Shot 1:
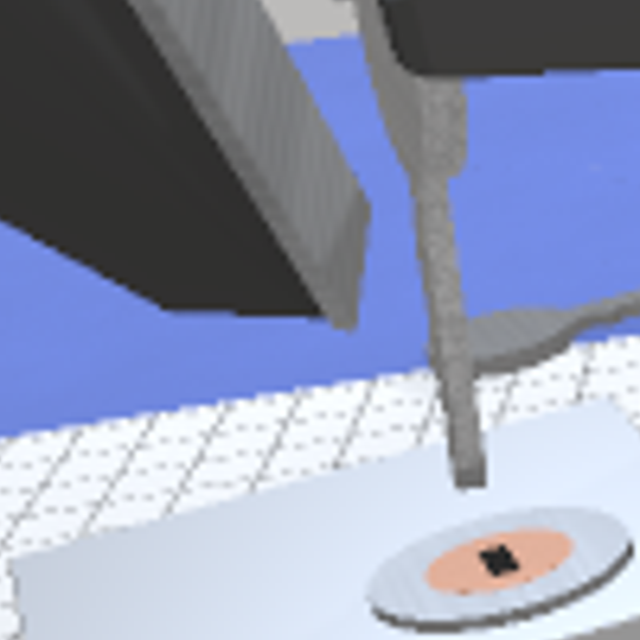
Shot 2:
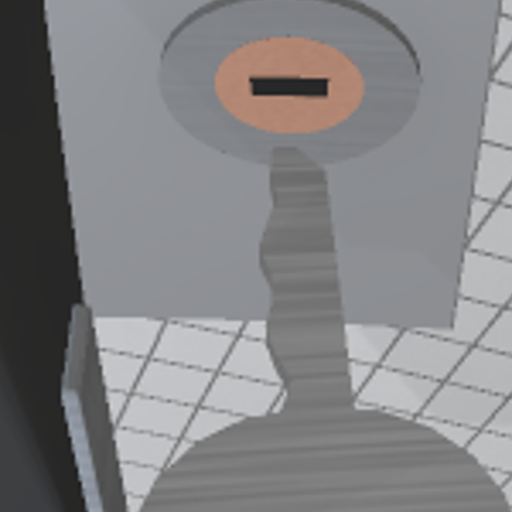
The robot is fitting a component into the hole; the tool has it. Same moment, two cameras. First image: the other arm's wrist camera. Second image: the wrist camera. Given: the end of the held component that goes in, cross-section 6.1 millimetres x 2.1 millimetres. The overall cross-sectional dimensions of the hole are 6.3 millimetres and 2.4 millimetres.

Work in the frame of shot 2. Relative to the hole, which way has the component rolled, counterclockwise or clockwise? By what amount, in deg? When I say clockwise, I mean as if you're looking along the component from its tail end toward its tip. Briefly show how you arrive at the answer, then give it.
Across its tip, its midline runs from (272, 156) to (295, 155)
Matched to the hole, that would run from (272, 156) to (295, 155)
So it's rolled about 0°
Answer: 0°
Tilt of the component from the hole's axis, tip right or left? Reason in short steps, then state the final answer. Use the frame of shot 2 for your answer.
Tip at (284, 156)
30 mm back along its center line: (315, 457)
If it were straight, that would be at (262, 480)
The difference has a component of 50.9 px right
At about 14.25 px/mm, that's 50.9 / 14.25 = 3.6 mm
Its tail end leans asin(3.6 / 30) = 7° that way, so its tip points left
Answer: left
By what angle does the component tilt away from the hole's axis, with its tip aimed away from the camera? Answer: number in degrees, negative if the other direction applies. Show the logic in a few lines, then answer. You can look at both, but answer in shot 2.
Tip at (284, 156)
30 mm back along its center line: (315, 457)
If it were straight, that would be at (262, 480)
The difference has a component of 21.9 px closer to the camera
At about 6.92 px/mm, that's 21.9 / 6.92 = 3.2 mm
Its tail end leans asin(3.2 / 30) = 6° that way, so its tip points farther from the camera
Answer: +6
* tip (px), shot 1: (469, 484)
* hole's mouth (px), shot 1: (499, 561)
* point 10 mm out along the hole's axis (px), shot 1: (468, 448)
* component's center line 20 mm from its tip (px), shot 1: (435, 250)
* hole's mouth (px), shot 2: (289, 86)
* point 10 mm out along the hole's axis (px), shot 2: (282, 179)
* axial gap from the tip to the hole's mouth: 7.1 mm
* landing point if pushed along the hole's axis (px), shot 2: (288, 91)
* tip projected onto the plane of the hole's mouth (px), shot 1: (491, 563)
